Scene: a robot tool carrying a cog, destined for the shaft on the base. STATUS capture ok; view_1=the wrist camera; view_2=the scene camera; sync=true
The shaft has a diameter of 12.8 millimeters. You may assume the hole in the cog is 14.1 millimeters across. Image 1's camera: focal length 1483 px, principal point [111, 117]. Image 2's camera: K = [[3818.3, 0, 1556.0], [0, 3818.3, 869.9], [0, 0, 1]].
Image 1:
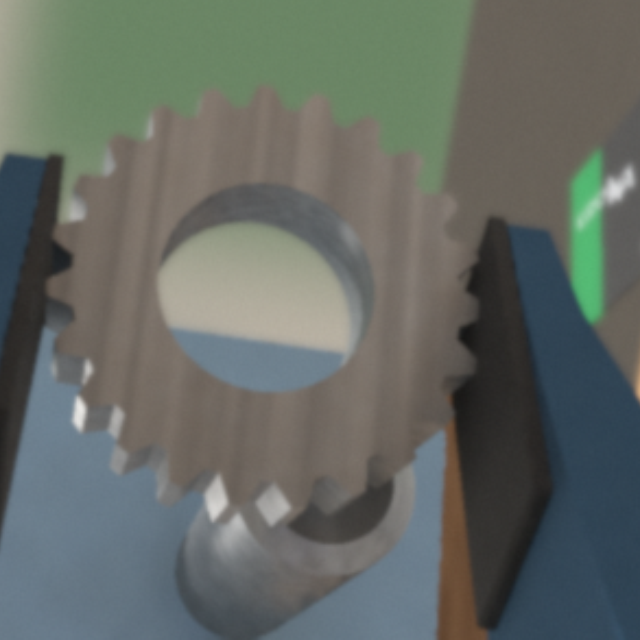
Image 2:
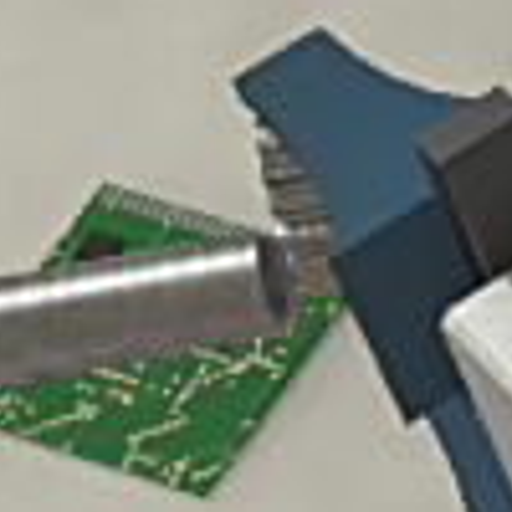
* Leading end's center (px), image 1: [249, 318]
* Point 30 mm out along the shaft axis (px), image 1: [433, 363]
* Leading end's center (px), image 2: [287, 180]
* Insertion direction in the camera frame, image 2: [-0.98, 0.19, -0.08]
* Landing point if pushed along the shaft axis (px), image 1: [244, 328]
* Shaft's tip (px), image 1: [328, 476]
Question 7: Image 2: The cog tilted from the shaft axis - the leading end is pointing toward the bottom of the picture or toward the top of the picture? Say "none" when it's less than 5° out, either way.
none
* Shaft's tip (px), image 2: [288, 280]
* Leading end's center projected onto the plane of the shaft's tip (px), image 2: [267, 183]
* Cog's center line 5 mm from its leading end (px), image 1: [259, 298]
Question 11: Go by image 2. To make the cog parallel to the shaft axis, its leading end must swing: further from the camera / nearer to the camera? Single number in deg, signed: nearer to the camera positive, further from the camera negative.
0
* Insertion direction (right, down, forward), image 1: [-0.04, 0.41, 0.91]
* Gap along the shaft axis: 2.4 mm
